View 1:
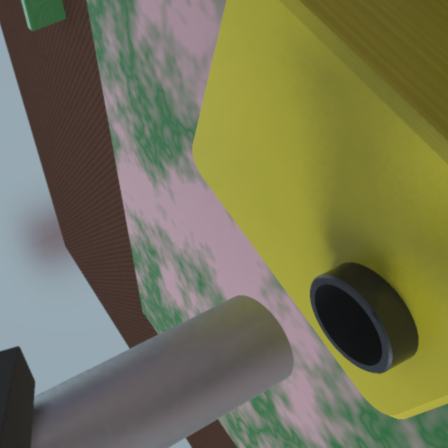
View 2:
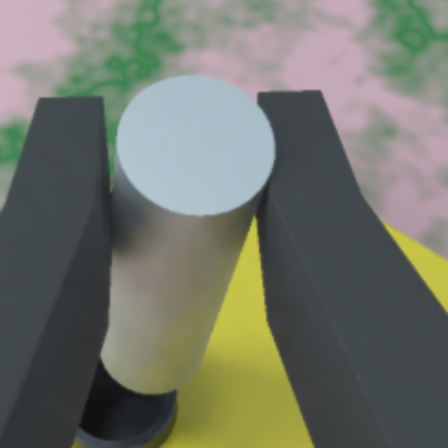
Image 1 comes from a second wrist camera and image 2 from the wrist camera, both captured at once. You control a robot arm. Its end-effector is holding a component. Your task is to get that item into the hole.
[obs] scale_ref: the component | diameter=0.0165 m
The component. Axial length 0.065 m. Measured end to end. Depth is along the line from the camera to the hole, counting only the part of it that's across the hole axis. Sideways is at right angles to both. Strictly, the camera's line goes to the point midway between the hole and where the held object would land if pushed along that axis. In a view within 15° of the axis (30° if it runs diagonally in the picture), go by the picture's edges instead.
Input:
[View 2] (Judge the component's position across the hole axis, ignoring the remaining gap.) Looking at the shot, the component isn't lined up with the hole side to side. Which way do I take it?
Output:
Left
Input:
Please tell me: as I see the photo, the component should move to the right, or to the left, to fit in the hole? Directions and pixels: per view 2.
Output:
To the left
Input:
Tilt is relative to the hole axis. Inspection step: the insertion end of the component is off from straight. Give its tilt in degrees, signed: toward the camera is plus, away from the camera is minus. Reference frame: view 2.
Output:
-8.6°
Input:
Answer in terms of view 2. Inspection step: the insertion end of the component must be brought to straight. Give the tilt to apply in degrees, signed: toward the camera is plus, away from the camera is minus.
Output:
8.6°
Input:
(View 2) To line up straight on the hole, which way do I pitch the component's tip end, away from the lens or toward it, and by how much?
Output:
Toward the lens, 8.6°
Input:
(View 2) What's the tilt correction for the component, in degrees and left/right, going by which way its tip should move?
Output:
5.4° right
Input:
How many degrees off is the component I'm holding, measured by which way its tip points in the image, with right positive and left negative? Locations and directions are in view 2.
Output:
-5.4°
